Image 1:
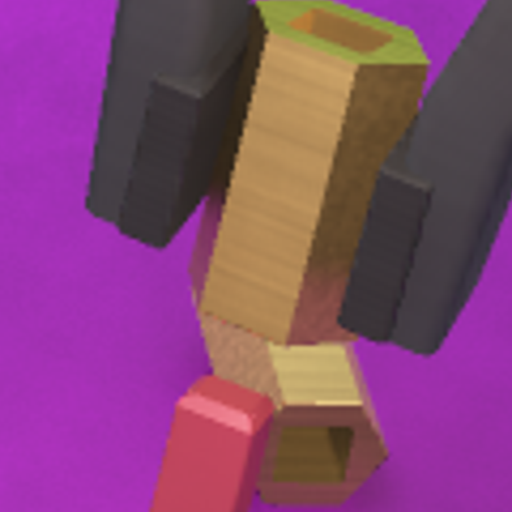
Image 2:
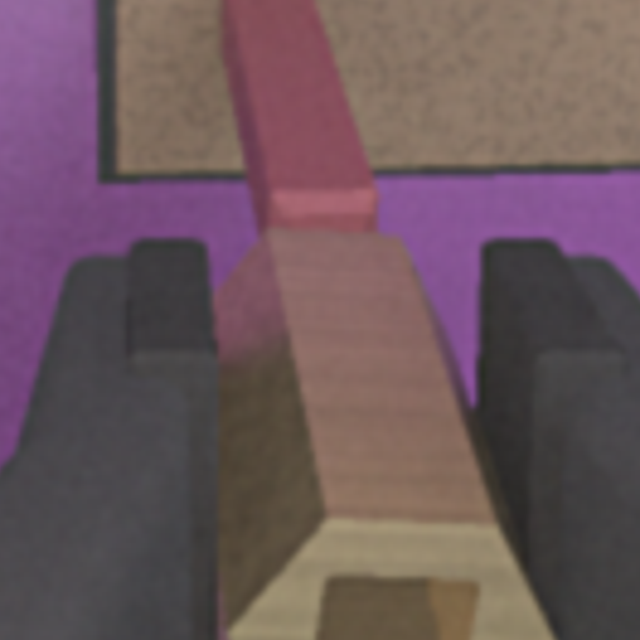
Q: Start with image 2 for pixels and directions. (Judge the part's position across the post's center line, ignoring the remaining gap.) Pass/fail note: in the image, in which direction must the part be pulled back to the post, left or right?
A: Right
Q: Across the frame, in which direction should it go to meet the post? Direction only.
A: right
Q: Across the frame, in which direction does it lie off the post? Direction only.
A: left
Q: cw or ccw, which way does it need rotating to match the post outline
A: ccw
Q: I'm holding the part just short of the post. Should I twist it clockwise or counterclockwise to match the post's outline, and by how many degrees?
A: Counterclockwise, 4.8 degrees.
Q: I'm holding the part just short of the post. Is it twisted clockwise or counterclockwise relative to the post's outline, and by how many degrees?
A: Clockwise, 4.8 degrees.
